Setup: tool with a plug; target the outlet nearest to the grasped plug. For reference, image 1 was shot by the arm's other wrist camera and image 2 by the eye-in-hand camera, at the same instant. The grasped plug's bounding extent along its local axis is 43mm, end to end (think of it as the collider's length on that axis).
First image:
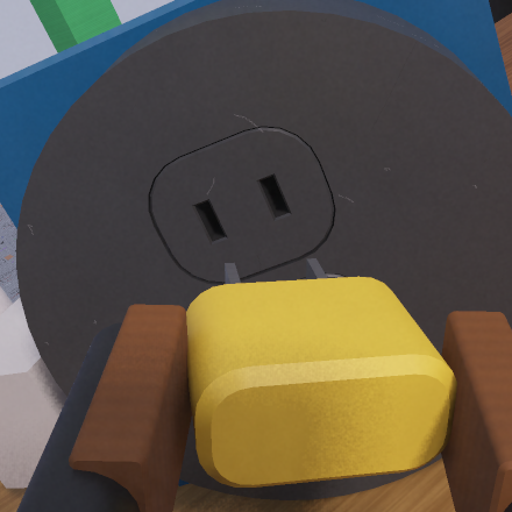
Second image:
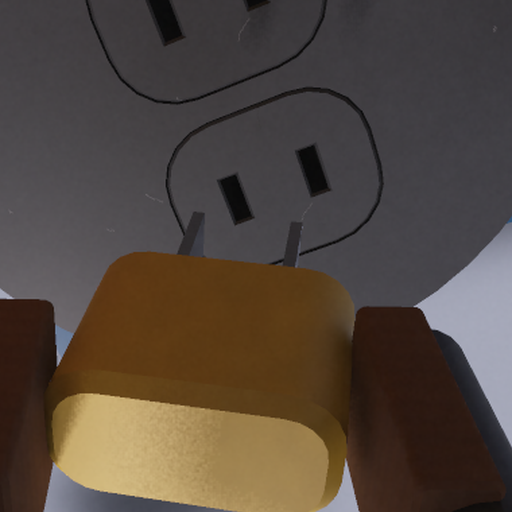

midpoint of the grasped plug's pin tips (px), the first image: (270, 278)
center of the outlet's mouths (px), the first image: (241, 210)
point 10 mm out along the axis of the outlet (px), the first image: (238, 232)
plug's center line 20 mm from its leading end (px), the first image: (293, 335)
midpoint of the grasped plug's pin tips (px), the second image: (246, 237)
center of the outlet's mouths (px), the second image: (274, 185)
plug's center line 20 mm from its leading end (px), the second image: (223, 320)
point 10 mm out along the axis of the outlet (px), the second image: (280, 210)
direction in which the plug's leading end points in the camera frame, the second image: [0.19, -0.58, 0.79]
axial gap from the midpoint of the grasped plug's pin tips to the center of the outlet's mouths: 24 mm
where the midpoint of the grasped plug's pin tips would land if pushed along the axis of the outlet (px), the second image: (237, 172)
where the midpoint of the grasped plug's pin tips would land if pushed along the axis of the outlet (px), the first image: (274, 220)
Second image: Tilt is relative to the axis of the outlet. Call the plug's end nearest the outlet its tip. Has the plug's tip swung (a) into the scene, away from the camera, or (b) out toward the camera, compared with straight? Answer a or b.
b
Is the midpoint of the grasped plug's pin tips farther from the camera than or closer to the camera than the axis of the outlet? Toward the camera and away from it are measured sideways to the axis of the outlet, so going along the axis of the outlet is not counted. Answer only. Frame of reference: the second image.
closer
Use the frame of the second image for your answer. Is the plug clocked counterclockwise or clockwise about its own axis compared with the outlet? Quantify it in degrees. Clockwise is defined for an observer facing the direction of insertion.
23° clockwise
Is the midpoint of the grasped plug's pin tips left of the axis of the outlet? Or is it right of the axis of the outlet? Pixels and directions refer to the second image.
left
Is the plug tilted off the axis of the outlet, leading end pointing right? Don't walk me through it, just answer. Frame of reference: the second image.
yes
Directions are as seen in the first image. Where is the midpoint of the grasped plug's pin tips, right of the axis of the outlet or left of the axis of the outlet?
right
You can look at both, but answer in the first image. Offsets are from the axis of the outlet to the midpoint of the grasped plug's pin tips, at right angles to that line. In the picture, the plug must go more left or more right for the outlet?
More left
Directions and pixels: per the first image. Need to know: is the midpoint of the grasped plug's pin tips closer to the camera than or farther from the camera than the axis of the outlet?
farther
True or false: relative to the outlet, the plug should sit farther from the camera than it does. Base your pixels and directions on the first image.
False
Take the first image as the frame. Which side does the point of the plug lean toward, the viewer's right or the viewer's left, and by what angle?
The viewer's left, 10°
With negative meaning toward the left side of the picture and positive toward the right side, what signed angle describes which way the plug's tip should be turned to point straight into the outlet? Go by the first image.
+10°
